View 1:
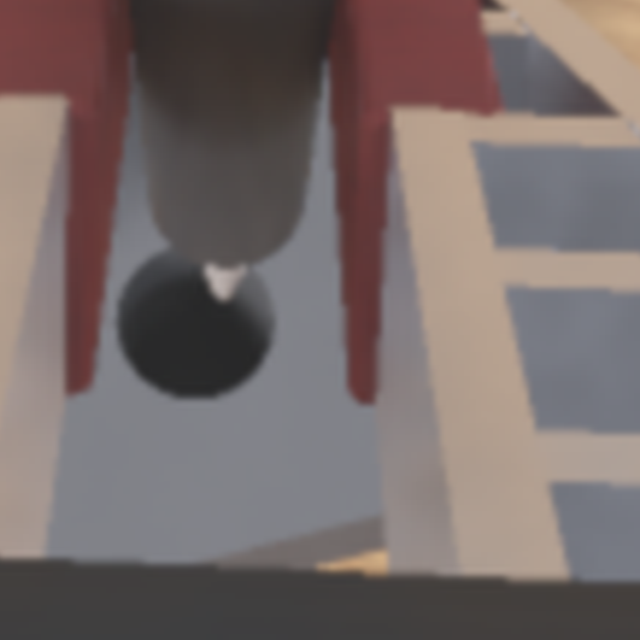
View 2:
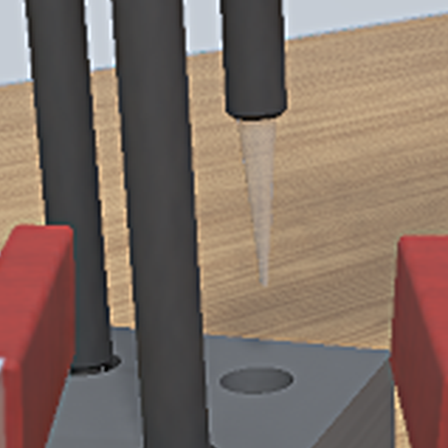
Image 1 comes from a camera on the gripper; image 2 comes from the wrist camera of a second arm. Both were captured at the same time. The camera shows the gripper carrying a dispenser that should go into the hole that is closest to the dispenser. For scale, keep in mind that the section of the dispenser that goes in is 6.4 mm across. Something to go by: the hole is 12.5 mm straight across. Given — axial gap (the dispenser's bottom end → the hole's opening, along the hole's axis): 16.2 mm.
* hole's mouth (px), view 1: (195, 321)
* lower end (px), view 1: (224, 289)
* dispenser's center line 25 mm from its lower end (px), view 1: (226, 207)
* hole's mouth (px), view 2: (256, 380)
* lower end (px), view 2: (264, 285)
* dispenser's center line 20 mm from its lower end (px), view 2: (258, 166)
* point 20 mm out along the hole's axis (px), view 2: (251, 265)
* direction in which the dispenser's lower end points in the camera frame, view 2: [0.07, 0.95, 0.31]
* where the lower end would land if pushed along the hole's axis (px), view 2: (268, 377)
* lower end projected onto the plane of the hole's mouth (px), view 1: (222, 332)
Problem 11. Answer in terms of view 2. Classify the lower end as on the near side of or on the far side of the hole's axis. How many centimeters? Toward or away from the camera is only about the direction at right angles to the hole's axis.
far side, 0.12 cm
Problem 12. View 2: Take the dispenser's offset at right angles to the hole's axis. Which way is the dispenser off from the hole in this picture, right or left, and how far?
Right, 2.0 mm
